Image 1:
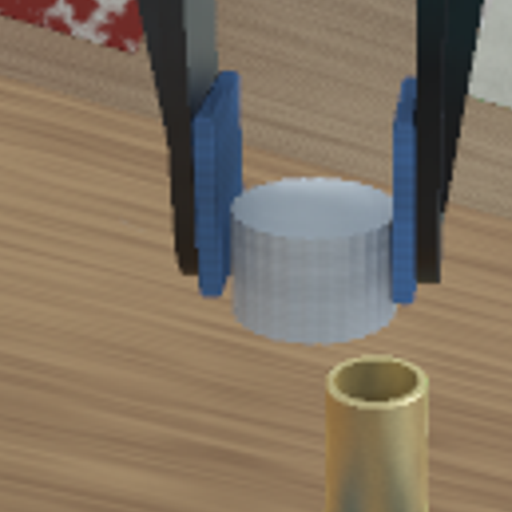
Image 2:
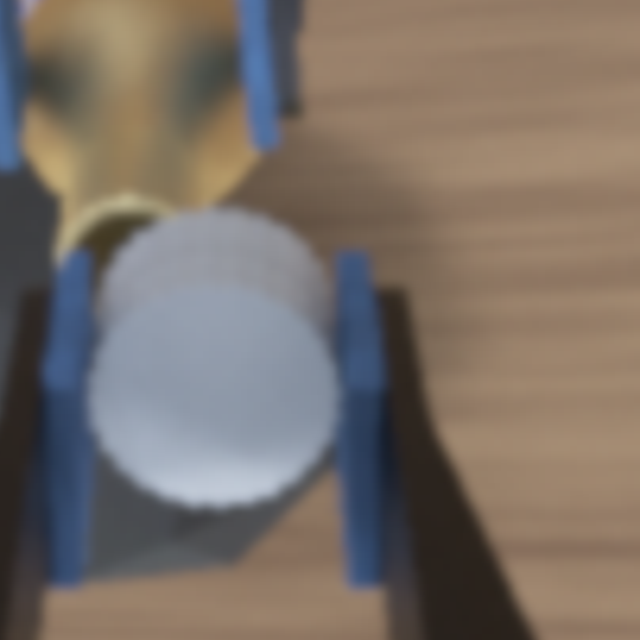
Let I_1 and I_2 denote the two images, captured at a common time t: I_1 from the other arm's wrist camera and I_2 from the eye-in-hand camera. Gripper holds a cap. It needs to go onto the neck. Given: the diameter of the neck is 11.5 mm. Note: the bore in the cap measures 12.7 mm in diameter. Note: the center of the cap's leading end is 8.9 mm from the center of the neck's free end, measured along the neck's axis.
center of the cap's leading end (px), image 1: (313, 307)
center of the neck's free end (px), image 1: (376, 380)
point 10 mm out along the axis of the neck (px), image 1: (376, 299)
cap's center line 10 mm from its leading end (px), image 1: (314, 223)
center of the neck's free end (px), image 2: (130, 266)
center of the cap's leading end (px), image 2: (216, 314)
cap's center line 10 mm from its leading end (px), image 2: (214, 383)
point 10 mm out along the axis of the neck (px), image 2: (125, 326)
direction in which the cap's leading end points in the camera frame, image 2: [0.02, -0.31, 0.95]
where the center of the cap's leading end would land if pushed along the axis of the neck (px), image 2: (216, 261)
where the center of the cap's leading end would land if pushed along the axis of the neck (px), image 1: (315, 379)
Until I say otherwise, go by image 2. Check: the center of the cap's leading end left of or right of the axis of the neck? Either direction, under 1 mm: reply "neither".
right
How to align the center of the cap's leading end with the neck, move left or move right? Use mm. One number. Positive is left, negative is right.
6.7
